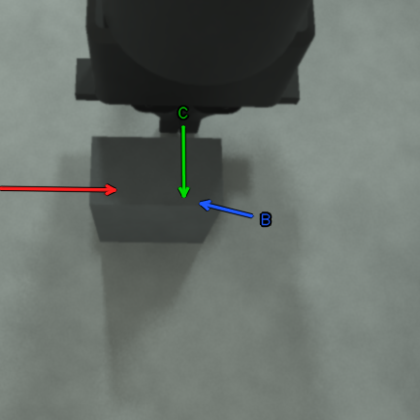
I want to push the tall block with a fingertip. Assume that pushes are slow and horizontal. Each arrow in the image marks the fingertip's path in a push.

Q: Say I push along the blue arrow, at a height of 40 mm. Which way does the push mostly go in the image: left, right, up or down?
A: left

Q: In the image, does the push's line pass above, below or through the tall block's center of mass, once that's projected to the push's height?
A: Through it

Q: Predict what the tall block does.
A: It slides along with almost no turn.
